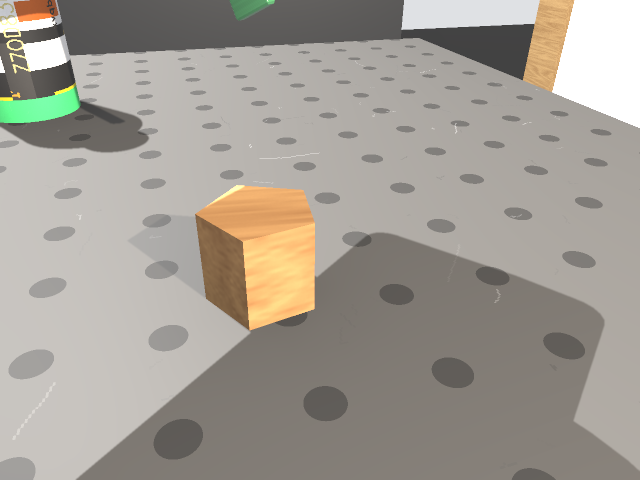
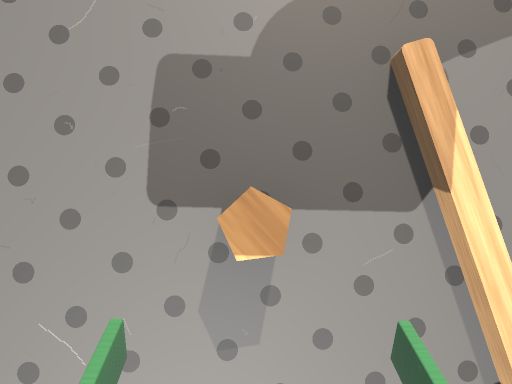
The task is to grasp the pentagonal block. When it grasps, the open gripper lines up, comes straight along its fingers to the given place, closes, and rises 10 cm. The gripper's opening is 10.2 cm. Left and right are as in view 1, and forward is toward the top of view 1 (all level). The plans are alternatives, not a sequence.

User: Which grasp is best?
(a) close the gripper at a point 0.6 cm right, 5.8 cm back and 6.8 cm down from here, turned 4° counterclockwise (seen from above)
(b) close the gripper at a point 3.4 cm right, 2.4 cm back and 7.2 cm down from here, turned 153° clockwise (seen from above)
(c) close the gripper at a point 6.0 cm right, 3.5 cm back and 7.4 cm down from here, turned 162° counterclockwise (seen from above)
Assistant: (b)

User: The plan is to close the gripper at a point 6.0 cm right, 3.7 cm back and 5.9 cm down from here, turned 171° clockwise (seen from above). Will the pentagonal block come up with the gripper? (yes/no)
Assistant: no

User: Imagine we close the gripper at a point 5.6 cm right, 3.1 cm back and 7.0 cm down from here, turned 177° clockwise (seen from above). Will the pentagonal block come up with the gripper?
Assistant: No

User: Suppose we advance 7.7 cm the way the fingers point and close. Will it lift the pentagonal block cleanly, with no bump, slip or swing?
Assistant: Yes.

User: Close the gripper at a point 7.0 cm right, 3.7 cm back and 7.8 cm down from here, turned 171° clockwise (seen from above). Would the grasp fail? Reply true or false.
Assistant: true

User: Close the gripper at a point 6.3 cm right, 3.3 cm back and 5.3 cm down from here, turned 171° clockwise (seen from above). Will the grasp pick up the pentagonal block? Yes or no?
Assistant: No

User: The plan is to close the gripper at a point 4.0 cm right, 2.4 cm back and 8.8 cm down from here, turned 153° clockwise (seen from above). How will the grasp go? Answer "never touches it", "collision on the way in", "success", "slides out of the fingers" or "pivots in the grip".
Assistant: collision on the way in

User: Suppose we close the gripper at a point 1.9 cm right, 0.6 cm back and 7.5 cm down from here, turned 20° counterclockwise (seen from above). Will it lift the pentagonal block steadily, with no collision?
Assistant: No.
